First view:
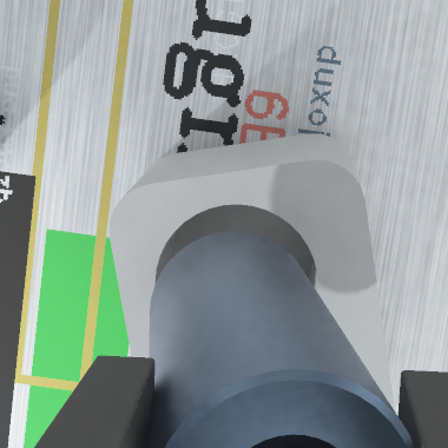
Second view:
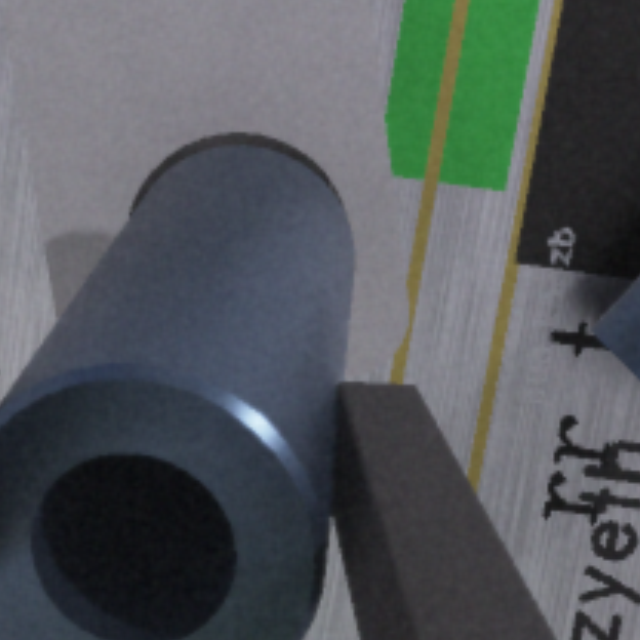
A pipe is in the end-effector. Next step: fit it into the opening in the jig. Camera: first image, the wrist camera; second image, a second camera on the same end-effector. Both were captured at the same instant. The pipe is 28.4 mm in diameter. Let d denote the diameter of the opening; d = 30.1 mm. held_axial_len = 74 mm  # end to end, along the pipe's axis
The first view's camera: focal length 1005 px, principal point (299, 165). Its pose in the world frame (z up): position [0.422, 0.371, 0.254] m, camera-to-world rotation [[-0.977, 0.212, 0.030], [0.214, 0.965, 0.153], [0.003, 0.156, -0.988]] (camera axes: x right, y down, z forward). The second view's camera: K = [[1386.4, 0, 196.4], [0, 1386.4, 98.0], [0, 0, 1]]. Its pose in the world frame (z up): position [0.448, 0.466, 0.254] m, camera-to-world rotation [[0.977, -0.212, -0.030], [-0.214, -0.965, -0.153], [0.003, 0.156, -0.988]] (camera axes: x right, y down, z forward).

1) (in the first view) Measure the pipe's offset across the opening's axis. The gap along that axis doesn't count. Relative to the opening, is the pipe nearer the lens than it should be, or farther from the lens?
Farther
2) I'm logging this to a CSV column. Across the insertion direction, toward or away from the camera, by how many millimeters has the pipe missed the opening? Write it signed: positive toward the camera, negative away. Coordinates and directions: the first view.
-1.5
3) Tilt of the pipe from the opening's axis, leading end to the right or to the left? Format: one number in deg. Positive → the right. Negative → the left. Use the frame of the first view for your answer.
-8
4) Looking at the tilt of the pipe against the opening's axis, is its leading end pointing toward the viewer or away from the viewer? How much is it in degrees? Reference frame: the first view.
3 deg away
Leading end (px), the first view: (232, 311)
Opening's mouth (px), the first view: (236, 284)
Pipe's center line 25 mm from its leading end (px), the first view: (245, 356)
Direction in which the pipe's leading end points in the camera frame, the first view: [-0.15, -0.13, 0.98]
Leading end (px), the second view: (241, 256)
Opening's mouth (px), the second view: (237, 242)
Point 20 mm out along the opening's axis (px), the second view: (243, 286)
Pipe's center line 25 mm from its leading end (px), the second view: (216, 324)
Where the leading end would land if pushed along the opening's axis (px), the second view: (238, 231)
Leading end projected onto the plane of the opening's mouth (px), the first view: (236, 292)
